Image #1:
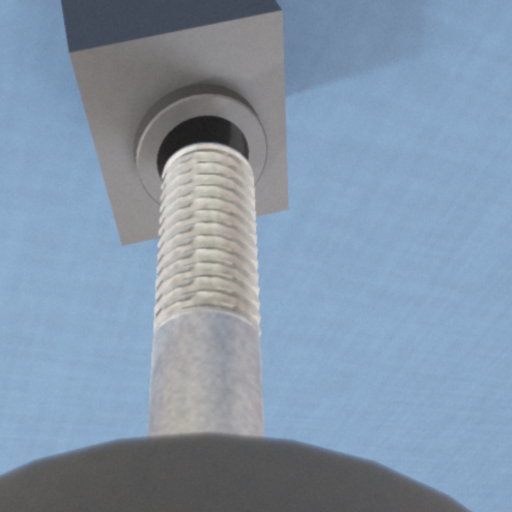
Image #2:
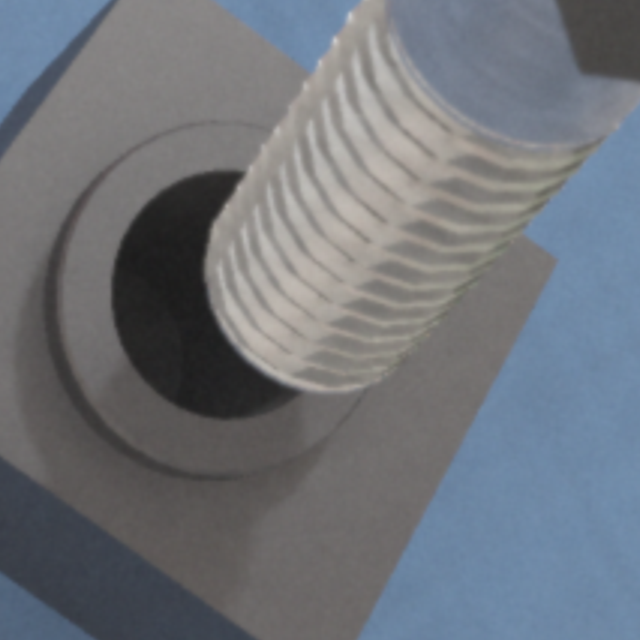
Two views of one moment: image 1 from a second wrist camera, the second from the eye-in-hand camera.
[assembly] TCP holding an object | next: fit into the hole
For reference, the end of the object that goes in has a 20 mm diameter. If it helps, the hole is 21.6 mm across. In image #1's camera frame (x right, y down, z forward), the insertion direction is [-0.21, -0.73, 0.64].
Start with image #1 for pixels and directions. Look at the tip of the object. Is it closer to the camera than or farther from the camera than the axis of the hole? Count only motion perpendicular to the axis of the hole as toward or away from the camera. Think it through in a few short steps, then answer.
Image #1: tip at (208, 177), hole at (203, 159)
Image #2: tip at (314, 283), hole at (230, 291)
Let g be the gap along the axis, d the offset away from image #1's camera, and s the offset to the right in image #1
s ≈ -0.3 mm
In image #1 it looks 3.6 mm out along the axis: 0.54 g + 0.84 d = 3.6
In image #2 it looks 6.6 mm out along the axis: 0.34 g - 0.62 d - 0.71 s = 6.6
Solving: g = 12.2 mm, d = -3.6 mm
=> Closer

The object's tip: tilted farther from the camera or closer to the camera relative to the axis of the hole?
Closer

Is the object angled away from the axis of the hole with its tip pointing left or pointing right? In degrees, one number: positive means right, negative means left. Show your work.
Tip at (208, 177)
50 mm back along its center line: (206, 378)
If it were straight, that would be at (268, 342)
The difference has a component of 71.7 px left
At about 5.87 px/mm, that's 71.7 / 5.87 = 12.2 mm
Its tail end leans asin(12.2 / 50) = 14° that way, so its tip points right
=> 14
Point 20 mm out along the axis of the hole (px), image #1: (221, 210)
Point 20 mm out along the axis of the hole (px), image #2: (308, 253)
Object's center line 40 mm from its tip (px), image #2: (505, 38)
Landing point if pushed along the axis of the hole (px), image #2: (266, 305)
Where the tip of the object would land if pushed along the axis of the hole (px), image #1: (197, 147)

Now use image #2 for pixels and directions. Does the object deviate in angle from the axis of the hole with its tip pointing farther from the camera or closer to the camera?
Closer
